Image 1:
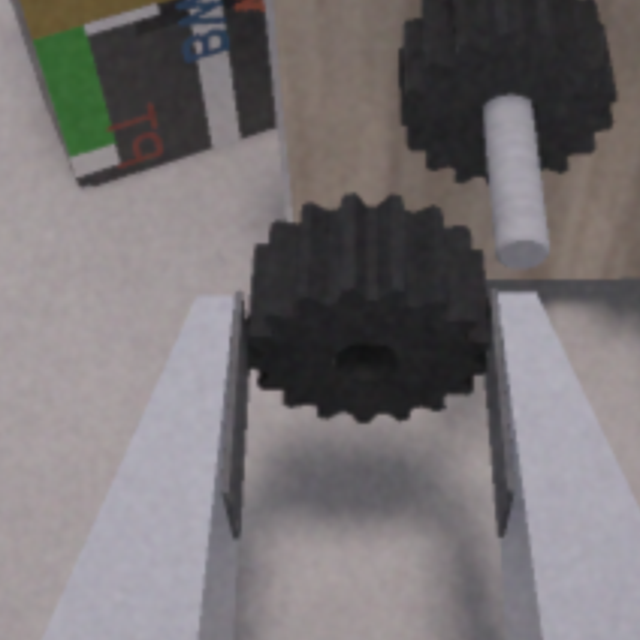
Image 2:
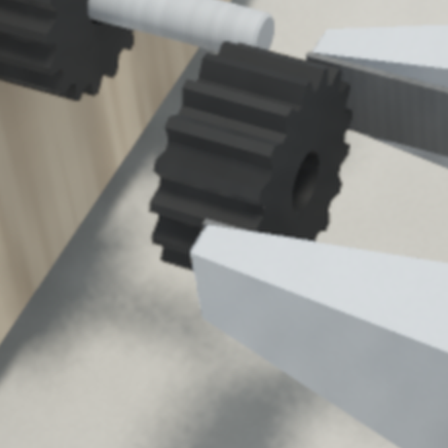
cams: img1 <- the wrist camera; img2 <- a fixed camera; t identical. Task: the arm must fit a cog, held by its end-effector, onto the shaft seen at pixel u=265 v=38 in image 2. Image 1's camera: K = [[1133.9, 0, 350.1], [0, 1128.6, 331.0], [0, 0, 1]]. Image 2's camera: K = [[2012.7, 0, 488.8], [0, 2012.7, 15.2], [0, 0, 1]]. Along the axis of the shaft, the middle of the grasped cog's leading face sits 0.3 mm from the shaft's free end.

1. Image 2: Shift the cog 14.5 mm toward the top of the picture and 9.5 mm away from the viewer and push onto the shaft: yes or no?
Yes. It's already straight, so go ahead.
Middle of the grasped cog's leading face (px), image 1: (367, 270)
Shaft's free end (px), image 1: (522, 254)
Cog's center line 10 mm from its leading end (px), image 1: (367, 343)
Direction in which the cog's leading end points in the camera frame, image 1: [0.01, -0.82, 0.57]
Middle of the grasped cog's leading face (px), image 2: (204, 153)
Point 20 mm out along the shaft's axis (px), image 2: (423, 79)
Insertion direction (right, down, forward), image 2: [-0.94, -0.23, 0.25]
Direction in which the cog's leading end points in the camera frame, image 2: [-0.94, -0.24, 0.26]
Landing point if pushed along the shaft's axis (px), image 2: (202, 152)
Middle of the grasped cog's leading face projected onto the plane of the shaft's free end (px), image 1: (367, 268)
